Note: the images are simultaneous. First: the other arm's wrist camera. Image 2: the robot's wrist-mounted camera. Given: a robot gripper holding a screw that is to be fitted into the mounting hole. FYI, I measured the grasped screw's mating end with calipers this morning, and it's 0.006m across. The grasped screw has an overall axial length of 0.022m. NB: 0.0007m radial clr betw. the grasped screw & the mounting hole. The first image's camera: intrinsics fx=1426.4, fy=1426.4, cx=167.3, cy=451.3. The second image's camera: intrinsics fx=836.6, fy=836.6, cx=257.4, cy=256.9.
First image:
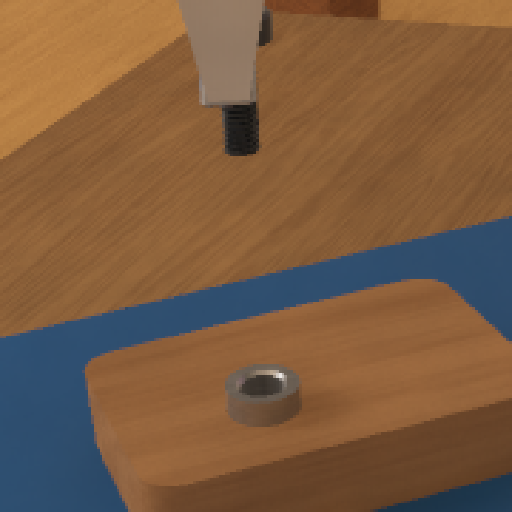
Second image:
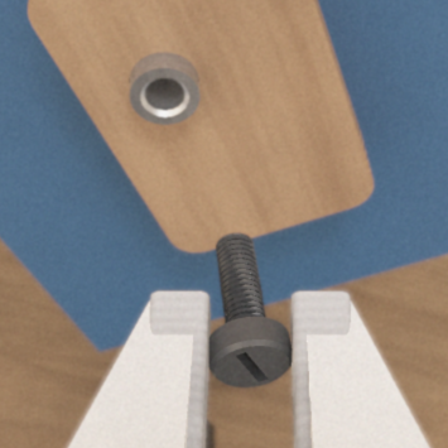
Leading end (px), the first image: (241, 150)
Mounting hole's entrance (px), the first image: (262, 382)
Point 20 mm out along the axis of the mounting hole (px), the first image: (253, 277)
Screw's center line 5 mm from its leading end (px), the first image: (240, 120)
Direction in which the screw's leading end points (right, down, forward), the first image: [0.08, 0.85, 0.52]
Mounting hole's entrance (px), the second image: (164, 97)
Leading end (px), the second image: (234, 244)
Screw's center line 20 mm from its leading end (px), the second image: (250, 355)
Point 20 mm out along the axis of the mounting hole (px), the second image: (166, 172)
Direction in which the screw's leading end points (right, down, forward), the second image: [-0.13, -0.76, 0.64]
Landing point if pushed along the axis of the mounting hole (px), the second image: (220, 92)
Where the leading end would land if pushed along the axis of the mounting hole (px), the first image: (258, 353)

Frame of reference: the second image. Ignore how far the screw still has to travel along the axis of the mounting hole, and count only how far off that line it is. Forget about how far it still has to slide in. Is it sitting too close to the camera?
Yes

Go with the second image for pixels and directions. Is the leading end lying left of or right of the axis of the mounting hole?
Right

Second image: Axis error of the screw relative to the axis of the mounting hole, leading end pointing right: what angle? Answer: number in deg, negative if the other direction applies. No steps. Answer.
-2.3

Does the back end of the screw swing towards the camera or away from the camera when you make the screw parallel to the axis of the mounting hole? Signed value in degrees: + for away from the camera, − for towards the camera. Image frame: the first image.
-2.3
